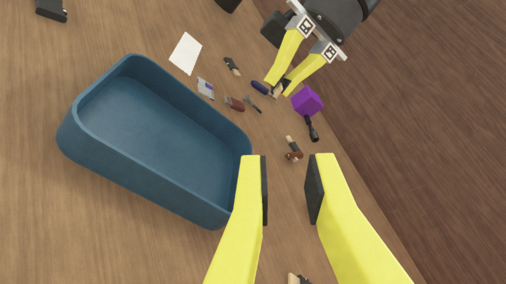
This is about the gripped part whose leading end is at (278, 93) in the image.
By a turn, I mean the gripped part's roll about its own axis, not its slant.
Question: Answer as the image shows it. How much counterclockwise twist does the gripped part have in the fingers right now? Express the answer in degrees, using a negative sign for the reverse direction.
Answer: +12
